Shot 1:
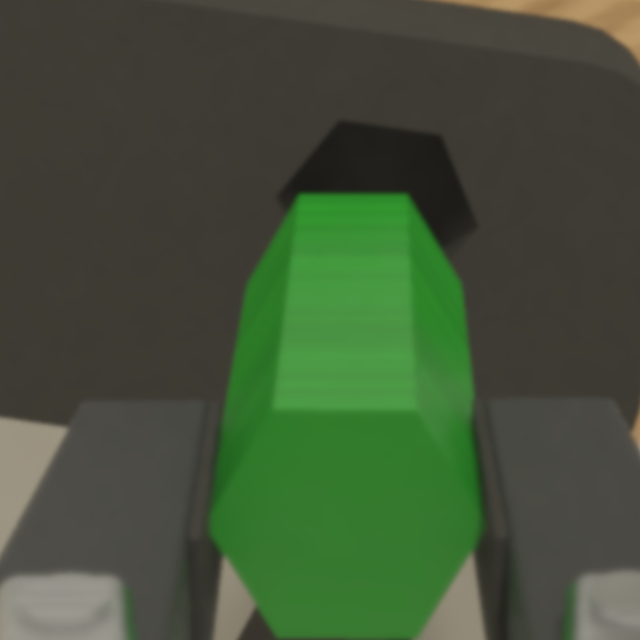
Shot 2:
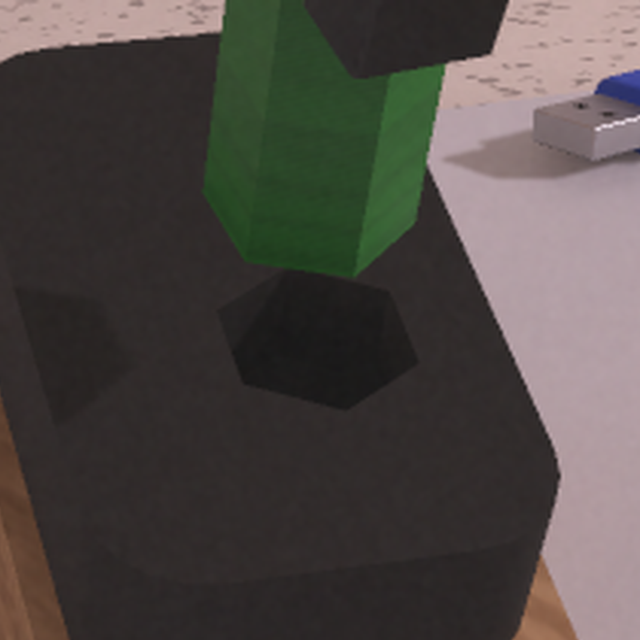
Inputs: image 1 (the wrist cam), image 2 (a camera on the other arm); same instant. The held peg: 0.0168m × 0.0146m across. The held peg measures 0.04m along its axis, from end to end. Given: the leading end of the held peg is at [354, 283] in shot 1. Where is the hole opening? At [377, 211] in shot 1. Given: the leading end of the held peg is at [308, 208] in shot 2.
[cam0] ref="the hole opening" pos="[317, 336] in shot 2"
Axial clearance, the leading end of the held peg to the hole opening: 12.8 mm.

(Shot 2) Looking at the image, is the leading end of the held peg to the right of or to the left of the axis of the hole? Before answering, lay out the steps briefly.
Tip at [308, 208], hole at [317, 336]
Gap along the axis ≈ 12.8 mm
Pushed straight in, it lands at [290, 326]
Its miss has a component of 28.7 px left
Scale that way ≈ 12.16 px/mm
Offset = 28.7 / 12.16 = 2.4 mm
Final answer: left
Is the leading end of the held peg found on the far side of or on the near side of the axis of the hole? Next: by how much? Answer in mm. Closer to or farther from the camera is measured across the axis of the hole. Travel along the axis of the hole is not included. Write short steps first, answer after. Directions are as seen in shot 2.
Shot 2: tip at [308, 208], hole at [317, 336]
Shot 1: tip at [354, 283], hole at [377, 211]
Let g be the gap along the axis, d the offset away from shot 2's camera, and s the offset to the right in shot 2
s ≈ -2.4 mm
In shot 2 it looks 9.8 mm out along the axis: 0.73 g + 0.68 d = 9.8
In shot 1 it looks -1.8 mm across the axis (right is positive): -0.87 d + 0.5 s = -1.8
Solving: g = 12.8 mm, d = 0.7 mm
Final answer: 0.7 mm to the far side
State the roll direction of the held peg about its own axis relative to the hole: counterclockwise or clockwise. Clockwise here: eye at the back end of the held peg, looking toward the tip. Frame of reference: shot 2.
counterclockwise
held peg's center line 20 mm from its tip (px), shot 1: [350, 386]
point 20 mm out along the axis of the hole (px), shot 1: [376, 296]
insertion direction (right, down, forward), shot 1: [0.04, -0.18, 0.98]
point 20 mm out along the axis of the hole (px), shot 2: [349, 146]
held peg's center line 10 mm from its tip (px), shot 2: [324, 107]
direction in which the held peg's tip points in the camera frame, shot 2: [-0.07, 0.61, 0.79]
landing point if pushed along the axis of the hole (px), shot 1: [355, 230]
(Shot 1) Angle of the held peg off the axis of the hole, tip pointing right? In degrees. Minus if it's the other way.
0
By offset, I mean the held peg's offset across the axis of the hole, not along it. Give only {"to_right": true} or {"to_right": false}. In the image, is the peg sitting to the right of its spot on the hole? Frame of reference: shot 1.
{"to_right": false}
